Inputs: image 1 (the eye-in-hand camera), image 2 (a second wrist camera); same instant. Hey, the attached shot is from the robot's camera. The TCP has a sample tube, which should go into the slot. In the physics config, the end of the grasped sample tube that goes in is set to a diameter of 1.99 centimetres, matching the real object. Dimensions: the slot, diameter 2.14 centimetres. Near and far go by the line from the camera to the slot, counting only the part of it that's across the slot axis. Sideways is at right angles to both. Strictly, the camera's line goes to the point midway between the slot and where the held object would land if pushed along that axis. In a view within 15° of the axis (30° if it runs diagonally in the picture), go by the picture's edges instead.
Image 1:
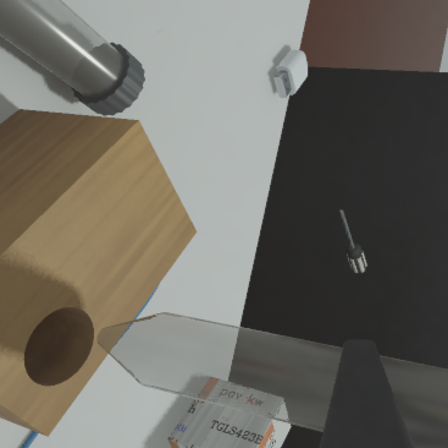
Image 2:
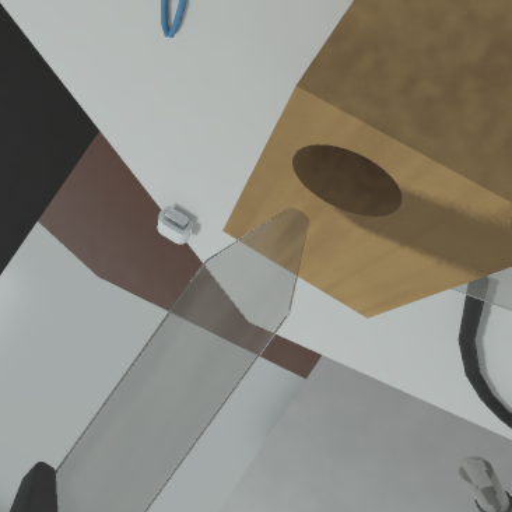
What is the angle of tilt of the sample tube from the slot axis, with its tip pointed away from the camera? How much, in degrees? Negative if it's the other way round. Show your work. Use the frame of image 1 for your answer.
Tip at (103, 336)
50 mm back along its center line: (266, 373)
If it were straight, that would be at (260, 381)
The difference has a component of 3.8 px away from the camera
At about 1.7 px/mm, that's 3.8 / 1.7 = 2.2 mm
Its back end leans asin(2.2 / 50) = 3° that way, so its tip points toward the camera
Final answer: -3

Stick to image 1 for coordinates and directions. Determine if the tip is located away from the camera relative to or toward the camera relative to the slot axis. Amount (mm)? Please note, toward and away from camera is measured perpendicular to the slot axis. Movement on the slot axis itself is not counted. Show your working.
Image 1: tip at (103, 336), slot at (61, 346)
Image 2: tip at (298, 215), slot at (344, 182)
Let g be the gap along the axis, d the offset away from image 1's camera, and s the offset downward in image 1
s ≈ -5.6 mm
In image 1 it looks 8.7 mm out along the axis: 0.7 g + 0.71 d + 0.02 s = 8.7
In image 2 it looks -3.9 mm across the axis (right is positive): -0.97 d - 0.26 s = -3.9
Solving: g = 7.0 mm, d = 5.5 mm
Final answer: away, 5.5 mm

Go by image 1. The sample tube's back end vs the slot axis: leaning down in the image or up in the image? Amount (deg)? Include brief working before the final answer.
Tip at (103, 336)
50 mm back along its center line: (266, 373)
If it were straight, that would be at (260, 381)
The difference has a component of 9.3 px up in the image
At about 4.22 px/mm, that's 9.3 / 4.22 = 2.2 mm
Its back end leans asin(2.2 / 50) = 3° that way, so its tip points down in the image
Final answer: up, 3°
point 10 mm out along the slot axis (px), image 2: (315, 225)
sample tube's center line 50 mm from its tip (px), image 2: (154, 415)
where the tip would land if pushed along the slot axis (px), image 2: (317, 187)
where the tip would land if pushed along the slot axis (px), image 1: (85, 330)
